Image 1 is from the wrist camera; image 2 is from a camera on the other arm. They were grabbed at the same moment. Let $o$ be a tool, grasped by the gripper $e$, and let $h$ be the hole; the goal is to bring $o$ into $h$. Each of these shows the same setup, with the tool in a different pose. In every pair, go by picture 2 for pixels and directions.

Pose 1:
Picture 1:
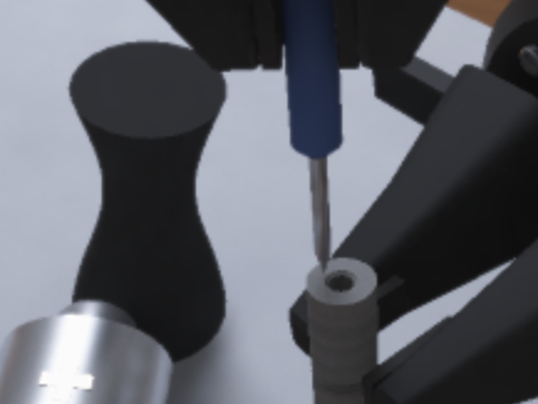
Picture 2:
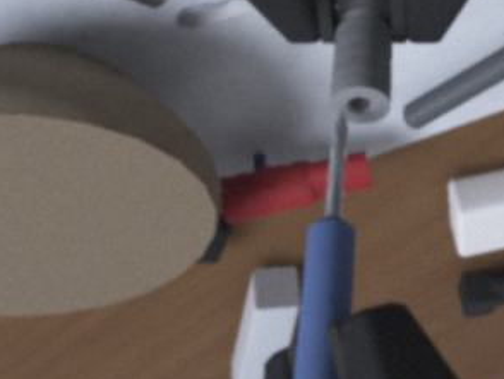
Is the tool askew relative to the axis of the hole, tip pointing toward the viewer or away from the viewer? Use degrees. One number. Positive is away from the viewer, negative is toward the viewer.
0.0
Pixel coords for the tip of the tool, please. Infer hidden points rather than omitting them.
[341, 109]
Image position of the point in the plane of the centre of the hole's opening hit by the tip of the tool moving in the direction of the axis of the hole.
[341, 108]
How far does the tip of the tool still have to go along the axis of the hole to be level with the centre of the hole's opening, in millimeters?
0.2 mm

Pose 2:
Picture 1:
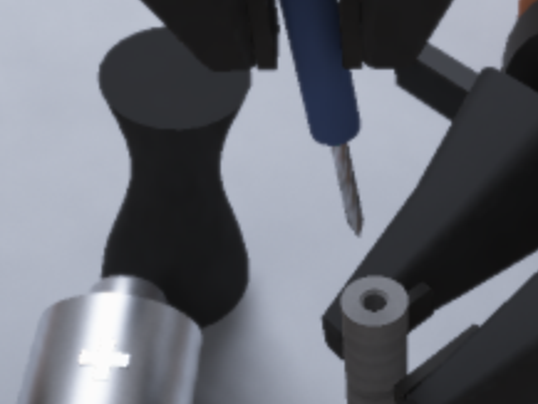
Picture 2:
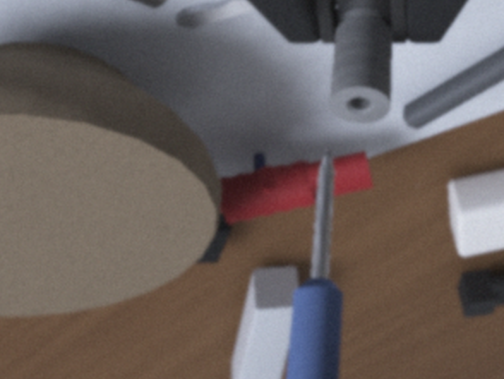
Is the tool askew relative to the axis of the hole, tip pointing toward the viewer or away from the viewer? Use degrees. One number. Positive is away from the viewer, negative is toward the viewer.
-8.0
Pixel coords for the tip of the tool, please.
[328, 149]
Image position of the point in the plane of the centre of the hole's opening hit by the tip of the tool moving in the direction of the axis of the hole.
[332, 102]
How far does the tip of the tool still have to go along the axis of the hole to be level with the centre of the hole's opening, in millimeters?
8.6 mm

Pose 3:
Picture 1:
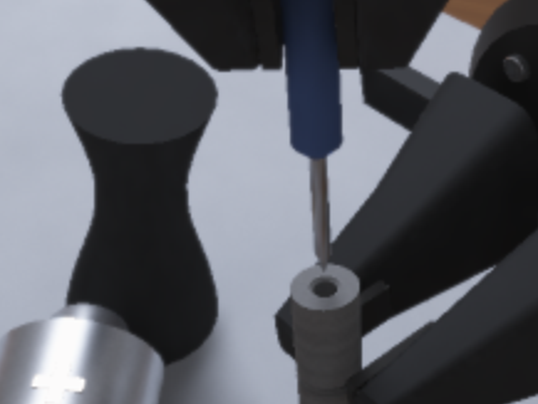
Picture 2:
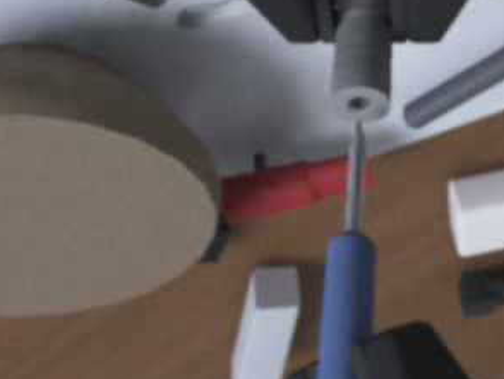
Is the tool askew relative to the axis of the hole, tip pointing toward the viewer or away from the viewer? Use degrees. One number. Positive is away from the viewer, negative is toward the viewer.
0.0
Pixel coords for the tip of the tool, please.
[359, 120]
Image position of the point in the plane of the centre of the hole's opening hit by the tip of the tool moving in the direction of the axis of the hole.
[360, 105]
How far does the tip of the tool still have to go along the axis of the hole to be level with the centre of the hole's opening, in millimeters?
2.7 mm

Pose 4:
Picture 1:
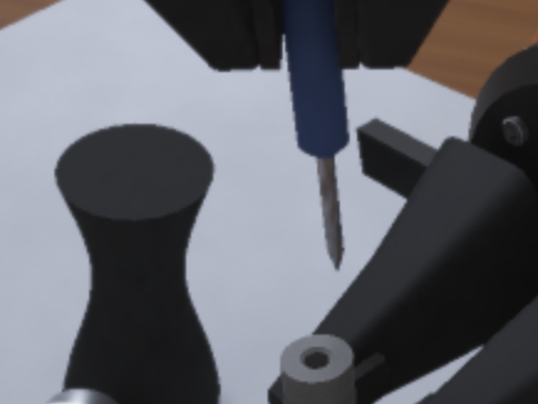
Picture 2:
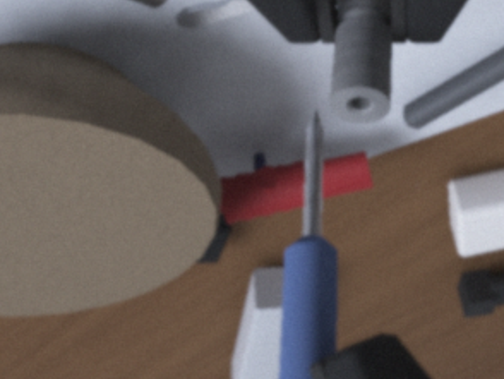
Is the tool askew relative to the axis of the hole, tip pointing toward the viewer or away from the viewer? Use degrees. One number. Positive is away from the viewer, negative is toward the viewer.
-3.6
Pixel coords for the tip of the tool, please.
[315, 109]
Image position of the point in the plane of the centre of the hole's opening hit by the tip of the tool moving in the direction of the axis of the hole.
[319, 71]
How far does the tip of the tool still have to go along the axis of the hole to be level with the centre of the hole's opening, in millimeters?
6.8 mm

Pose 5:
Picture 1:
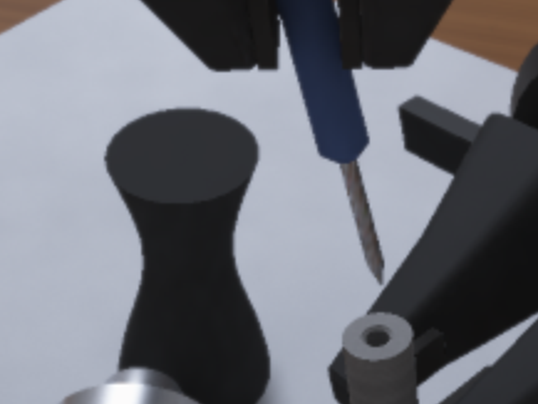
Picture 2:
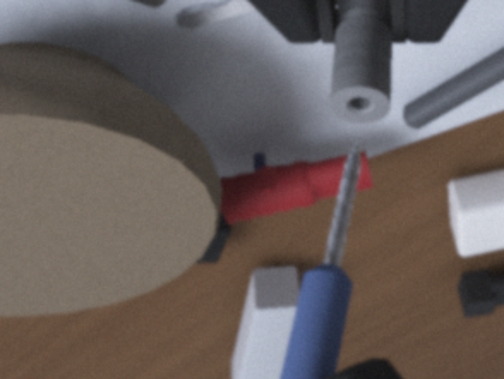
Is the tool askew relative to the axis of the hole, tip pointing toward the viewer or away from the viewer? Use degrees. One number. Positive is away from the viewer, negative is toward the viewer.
-4.4
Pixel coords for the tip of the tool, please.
[357, 142]
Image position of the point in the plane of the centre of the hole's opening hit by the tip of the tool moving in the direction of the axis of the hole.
[360, 100]
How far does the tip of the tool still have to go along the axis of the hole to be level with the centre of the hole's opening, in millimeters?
7.8 mm

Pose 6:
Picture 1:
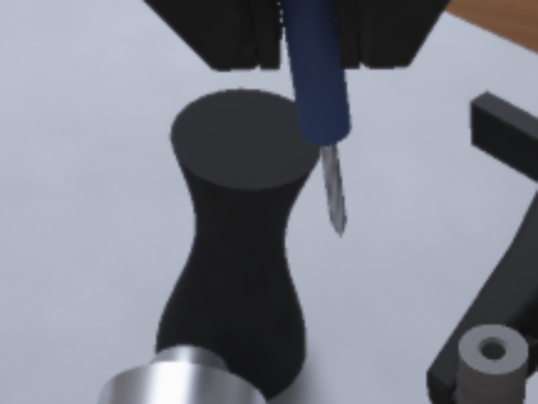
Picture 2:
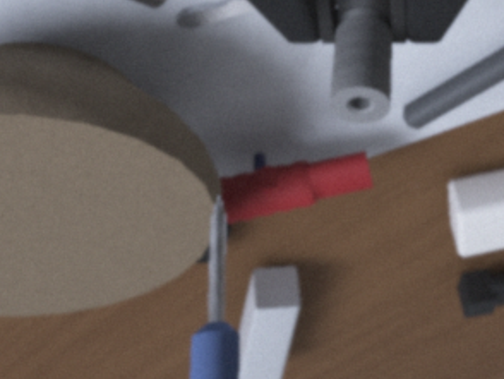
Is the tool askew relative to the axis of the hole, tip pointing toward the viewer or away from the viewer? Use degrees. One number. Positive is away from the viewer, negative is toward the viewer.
-7.8
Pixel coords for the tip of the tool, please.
[219, 196]
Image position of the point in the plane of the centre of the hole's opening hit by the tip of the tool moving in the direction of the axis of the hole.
[229, 137]
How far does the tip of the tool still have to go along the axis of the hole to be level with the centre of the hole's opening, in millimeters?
10.9 mm
